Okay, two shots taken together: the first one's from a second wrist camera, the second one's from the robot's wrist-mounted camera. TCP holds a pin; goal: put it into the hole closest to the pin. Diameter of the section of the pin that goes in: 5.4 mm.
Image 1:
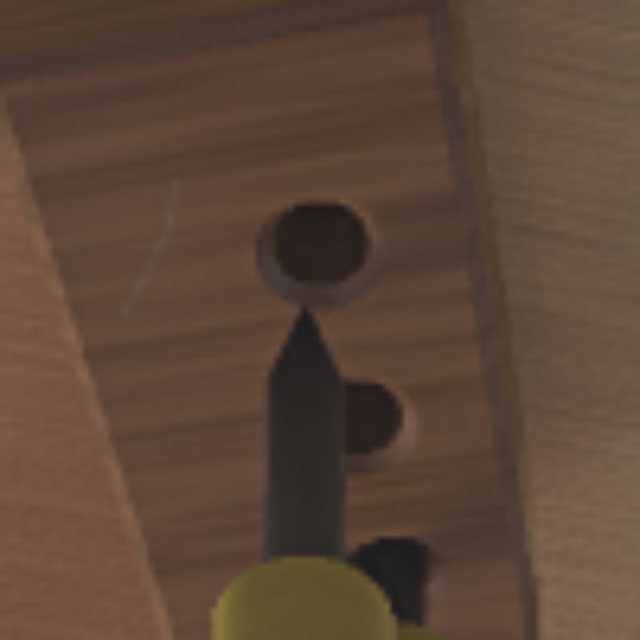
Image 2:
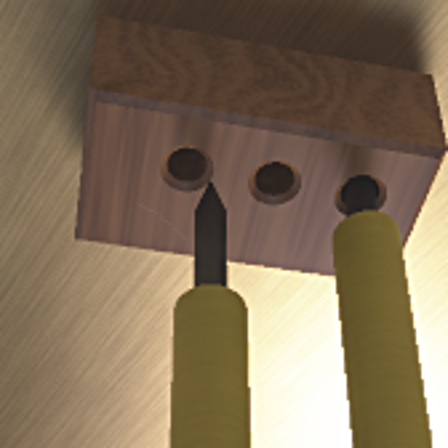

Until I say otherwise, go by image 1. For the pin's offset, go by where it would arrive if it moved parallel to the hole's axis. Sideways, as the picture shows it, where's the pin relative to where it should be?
Too far left

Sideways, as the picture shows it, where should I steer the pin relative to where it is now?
Further right

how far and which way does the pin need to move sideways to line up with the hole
1.1 mm right

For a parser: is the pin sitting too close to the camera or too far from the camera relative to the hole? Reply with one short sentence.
It is too far from the camera.

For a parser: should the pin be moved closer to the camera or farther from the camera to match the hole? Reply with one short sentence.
It should be moved closer to the camera.

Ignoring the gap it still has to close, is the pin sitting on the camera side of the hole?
No
